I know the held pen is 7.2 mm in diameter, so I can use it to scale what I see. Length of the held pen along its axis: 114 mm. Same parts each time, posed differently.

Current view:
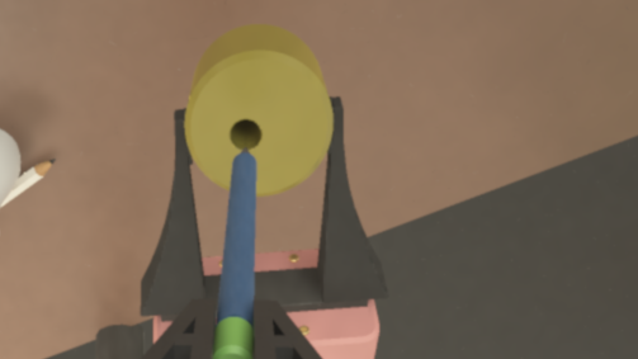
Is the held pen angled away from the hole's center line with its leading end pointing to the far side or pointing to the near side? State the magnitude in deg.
1 degree to the far side
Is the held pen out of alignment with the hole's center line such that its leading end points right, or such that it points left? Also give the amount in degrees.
1 degree right
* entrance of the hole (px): (245, 135)
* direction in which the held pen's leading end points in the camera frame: [0.05, -0.56, 0.83]

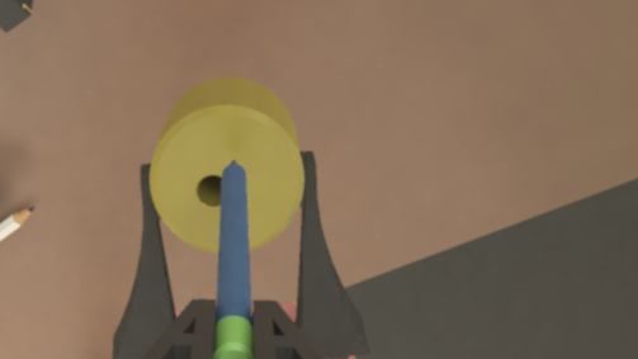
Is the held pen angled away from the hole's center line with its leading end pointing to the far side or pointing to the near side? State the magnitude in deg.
1 degree to the far side
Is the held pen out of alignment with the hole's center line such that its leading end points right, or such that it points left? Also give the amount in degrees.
1 degree left
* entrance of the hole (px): (213, 191)
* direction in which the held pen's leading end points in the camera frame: [0.01, -0.52, 0.85]
